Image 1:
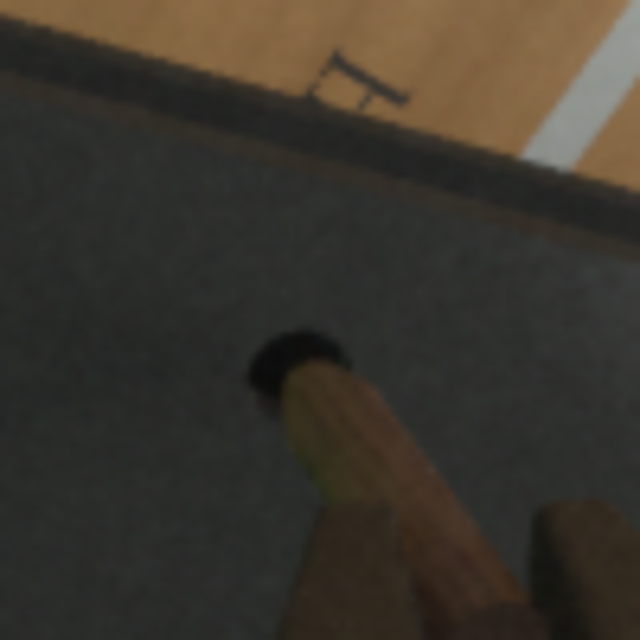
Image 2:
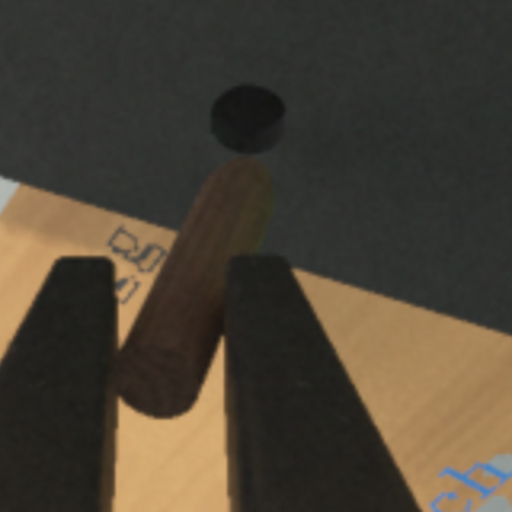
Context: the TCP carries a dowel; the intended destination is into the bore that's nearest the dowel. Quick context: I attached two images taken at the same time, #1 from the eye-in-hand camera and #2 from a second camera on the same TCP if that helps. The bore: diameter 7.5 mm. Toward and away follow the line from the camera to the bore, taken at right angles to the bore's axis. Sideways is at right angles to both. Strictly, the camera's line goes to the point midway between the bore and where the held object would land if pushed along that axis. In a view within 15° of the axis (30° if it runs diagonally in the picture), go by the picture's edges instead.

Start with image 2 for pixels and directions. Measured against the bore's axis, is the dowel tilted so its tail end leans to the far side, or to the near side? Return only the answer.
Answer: Near side
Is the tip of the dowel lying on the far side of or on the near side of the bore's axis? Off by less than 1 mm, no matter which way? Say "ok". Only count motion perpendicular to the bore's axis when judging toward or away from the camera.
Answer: Far side
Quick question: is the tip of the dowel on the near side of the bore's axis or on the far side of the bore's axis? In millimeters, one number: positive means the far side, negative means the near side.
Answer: 2.2
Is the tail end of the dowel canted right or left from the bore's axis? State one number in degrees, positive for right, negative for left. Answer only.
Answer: -9.8
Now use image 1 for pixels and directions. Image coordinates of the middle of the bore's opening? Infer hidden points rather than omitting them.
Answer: (299, 379)
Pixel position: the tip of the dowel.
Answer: (313, 391)
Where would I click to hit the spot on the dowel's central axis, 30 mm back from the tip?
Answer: (482, 631)
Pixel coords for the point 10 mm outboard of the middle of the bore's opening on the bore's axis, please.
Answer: (324, 441)
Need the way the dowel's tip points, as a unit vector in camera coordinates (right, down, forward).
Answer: [-0.25, -0.43, 0.87]
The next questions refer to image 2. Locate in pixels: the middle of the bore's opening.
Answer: (248, 120)
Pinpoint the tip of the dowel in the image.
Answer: (247, 178)
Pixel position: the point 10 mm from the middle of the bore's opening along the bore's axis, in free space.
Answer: (243, 177)
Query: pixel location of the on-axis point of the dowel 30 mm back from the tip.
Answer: (162, 365)
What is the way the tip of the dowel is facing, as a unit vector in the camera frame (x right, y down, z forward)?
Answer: [0.26, -0.56, 0.78]
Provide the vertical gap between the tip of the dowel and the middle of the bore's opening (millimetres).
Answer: 6.7 mm
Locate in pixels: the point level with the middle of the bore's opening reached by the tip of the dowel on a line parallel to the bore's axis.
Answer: (250, 140)
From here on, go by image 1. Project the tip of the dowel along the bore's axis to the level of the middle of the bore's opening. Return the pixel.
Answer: (297, 350)
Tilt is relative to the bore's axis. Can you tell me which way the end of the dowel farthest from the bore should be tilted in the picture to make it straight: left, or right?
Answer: Left
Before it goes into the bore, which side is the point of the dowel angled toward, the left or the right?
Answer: It's angled toward the left.
